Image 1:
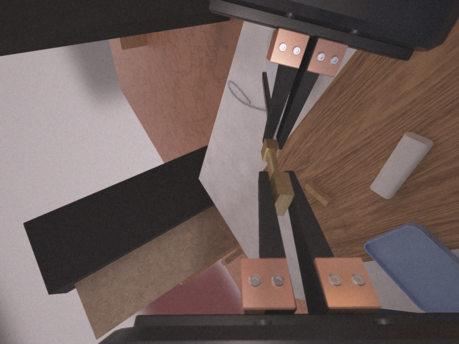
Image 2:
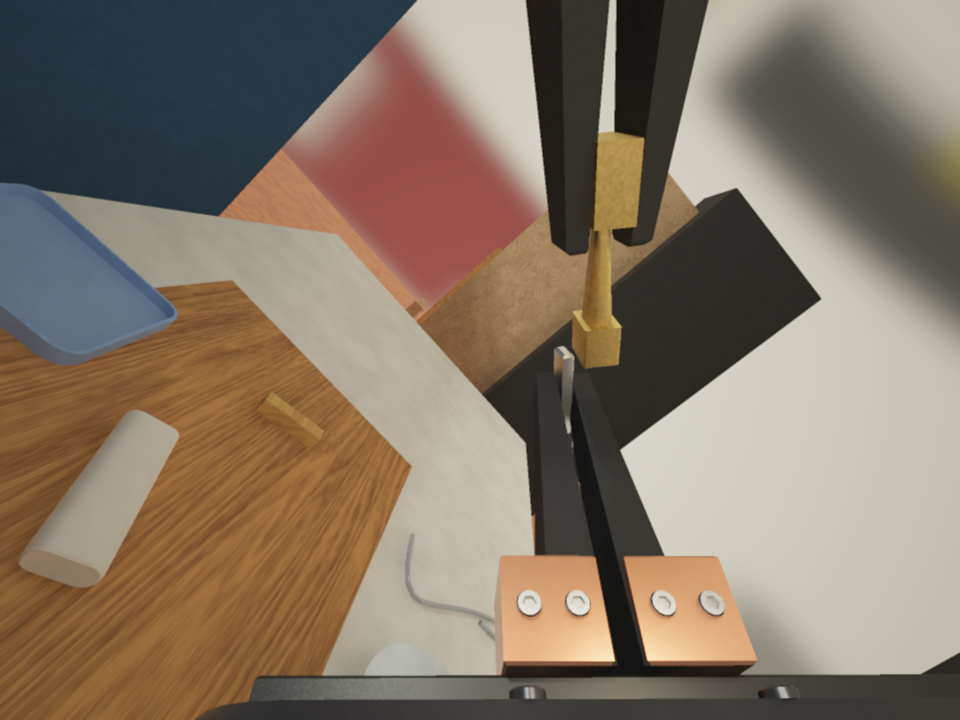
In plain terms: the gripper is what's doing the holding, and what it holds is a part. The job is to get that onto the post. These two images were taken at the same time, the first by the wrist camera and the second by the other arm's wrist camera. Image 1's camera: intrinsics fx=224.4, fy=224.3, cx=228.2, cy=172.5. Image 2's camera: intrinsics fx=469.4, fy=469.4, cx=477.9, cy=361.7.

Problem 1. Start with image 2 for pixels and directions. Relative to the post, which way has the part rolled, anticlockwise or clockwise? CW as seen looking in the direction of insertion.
Clockwise

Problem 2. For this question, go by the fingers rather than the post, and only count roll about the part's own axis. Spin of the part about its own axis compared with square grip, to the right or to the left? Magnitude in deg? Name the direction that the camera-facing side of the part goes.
Left, 8°

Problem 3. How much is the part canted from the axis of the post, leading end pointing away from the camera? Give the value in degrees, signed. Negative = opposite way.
4

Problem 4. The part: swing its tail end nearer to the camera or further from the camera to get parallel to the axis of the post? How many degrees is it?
Further, 4°

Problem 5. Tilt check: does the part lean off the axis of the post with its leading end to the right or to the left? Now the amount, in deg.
Right, 1°

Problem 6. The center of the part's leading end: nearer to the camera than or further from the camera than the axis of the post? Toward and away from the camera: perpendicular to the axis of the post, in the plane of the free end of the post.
Nearer

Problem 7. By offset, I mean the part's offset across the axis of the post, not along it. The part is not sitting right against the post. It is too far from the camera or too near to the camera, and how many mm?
Too near to the camera, by 3.6 mm.
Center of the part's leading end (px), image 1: (268, 145)
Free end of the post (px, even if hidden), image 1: (275, 152)
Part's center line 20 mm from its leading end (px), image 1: (273, 166)
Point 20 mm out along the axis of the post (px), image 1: (278, 174)
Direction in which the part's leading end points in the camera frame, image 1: [0.00, -0.71, 0.70]
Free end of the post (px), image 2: (564, 350)
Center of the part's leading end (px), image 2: (594, 355)
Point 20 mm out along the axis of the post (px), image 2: (566, 275)
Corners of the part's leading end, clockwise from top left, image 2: (571, 346), (603, 343), (619, 365), (583, 369)
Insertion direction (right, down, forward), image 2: [0.05, 0.89, 0.45]
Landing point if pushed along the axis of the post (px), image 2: (594, 357)
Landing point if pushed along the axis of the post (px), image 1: (268, 145)
